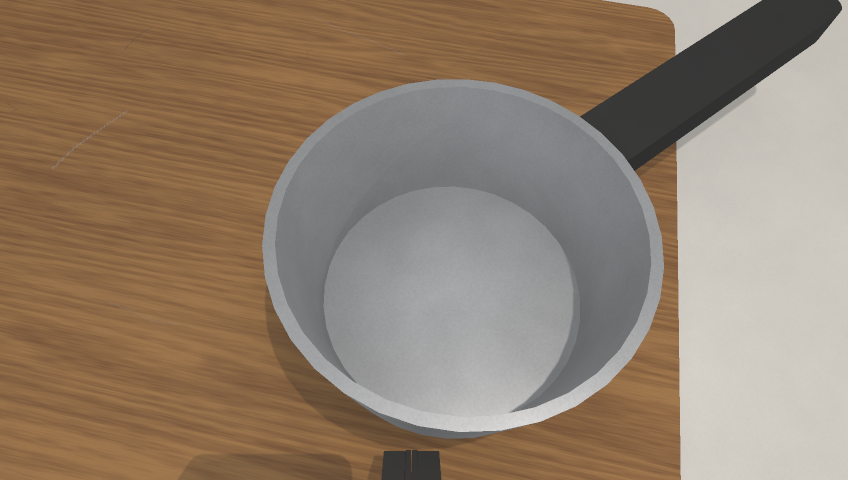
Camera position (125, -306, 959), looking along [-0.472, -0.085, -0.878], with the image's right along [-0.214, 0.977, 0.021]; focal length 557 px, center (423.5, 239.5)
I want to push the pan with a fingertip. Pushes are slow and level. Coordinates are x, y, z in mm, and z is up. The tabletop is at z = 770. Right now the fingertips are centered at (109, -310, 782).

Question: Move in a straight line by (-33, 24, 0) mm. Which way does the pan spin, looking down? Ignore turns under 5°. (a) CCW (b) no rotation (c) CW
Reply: a

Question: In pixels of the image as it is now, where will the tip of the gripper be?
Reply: (508, 388)
